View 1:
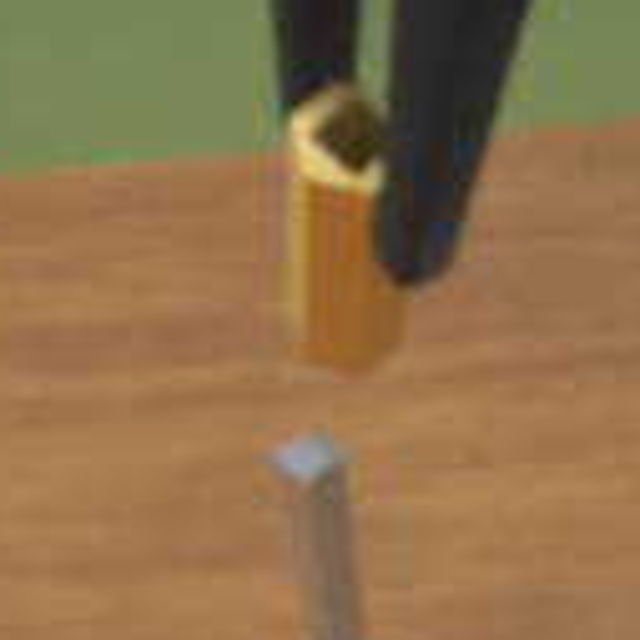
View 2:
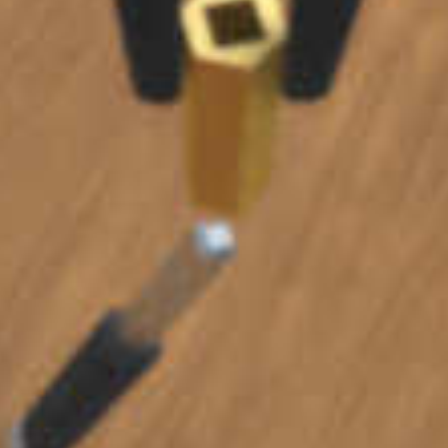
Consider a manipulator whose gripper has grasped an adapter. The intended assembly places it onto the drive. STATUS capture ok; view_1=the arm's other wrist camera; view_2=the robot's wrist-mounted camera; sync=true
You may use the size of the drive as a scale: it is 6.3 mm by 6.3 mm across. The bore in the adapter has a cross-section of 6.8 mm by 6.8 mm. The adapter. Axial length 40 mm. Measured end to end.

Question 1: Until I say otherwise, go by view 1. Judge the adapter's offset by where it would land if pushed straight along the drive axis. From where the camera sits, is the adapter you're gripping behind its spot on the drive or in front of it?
In front
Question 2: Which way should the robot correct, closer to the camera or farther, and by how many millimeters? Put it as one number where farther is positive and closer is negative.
+7 mm
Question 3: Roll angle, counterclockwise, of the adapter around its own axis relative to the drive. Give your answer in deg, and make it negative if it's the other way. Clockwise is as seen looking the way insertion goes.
3.3
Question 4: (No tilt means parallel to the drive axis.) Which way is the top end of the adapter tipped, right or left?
It's tipped right.
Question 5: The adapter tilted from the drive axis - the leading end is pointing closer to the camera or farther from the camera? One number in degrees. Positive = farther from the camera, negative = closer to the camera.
17.3
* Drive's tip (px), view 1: [307, 448]
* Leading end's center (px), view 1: [345, 329]
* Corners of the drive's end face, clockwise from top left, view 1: [278, 448], [310, 426], [336, 448], [304, 471]
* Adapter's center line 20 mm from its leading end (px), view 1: [350, 240]
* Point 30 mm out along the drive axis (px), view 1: [280, 279]
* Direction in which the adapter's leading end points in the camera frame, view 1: [-0.02, 0.52, 0.86]
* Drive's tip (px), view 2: [219, 236]
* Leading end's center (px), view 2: [224, 178]
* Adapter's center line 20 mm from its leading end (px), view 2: [228, 106]
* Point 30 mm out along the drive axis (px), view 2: [288, 157]
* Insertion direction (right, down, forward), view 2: [-0.32, 0.45, 0.83]
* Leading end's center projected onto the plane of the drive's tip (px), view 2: [166, 248]
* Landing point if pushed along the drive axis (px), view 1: [365, 482]
